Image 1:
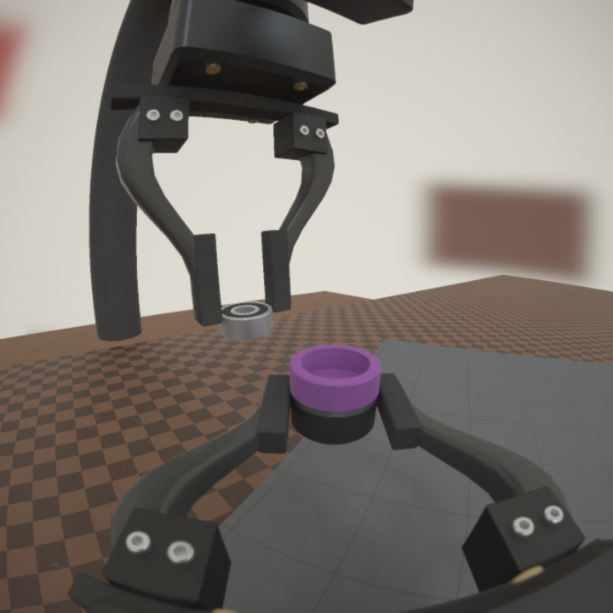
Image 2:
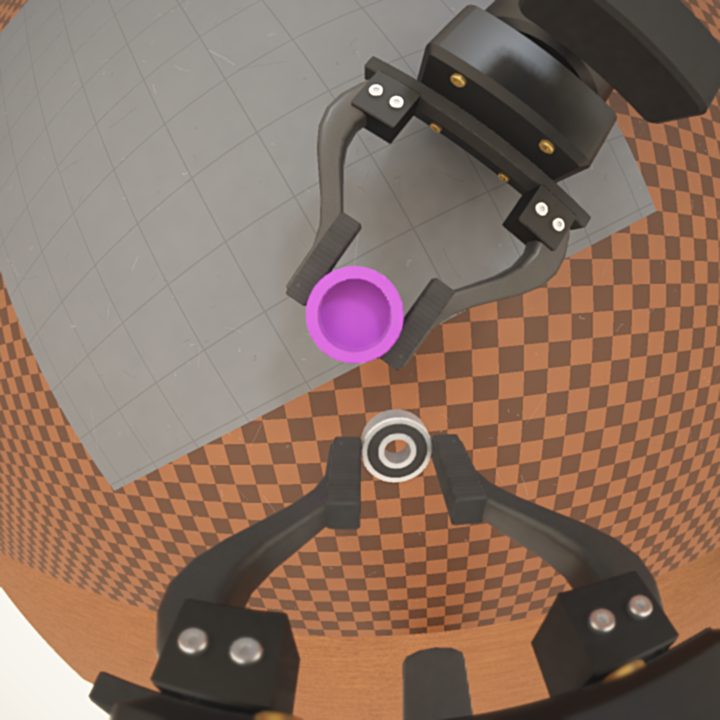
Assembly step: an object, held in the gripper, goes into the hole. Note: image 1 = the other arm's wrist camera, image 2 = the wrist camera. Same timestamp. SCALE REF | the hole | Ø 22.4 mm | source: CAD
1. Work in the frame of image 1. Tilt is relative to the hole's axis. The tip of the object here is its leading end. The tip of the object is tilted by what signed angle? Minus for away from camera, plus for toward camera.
-2.2°
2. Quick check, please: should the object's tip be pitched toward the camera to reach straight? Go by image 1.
Yes
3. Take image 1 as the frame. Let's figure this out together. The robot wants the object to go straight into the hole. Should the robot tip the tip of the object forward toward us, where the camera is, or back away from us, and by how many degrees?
Forward toward us, 2.2 degrees.
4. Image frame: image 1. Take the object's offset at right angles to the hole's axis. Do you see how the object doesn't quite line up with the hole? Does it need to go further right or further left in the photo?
It needs to go further right.
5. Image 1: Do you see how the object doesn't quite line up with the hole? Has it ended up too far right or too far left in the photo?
It's ended up too far left.
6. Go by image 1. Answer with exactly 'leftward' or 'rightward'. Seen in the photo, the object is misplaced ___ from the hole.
leftward
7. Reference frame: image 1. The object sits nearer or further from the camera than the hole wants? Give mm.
Further, 27.7 mm.
